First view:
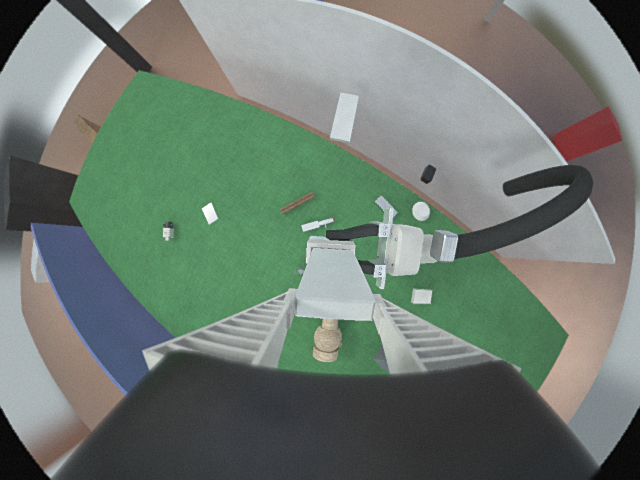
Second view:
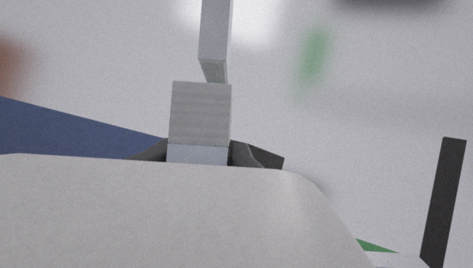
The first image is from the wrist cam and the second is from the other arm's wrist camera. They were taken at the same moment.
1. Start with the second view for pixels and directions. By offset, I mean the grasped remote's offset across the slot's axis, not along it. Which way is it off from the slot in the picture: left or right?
Right
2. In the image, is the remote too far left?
No
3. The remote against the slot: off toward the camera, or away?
toward the camera
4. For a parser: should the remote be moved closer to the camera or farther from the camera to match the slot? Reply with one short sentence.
It should be moved farther from the camera.
